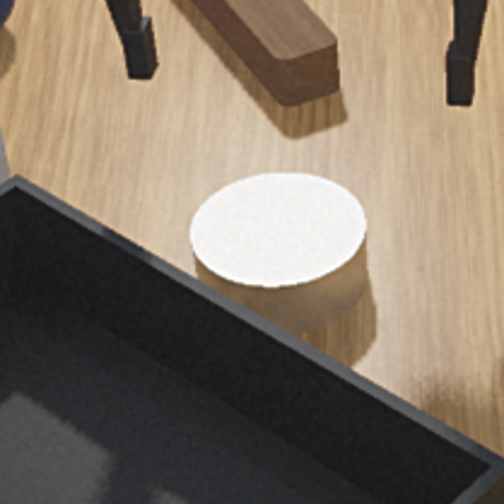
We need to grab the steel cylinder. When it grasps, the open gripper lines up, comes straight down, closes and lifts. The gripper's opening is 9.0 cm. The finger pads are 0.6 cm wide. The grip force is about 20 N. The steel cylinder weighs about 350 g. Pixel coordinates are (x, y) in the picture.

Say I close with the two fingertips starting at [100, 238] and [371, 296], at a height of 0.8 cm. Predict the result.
It's held firmly, and lifts cleanly.
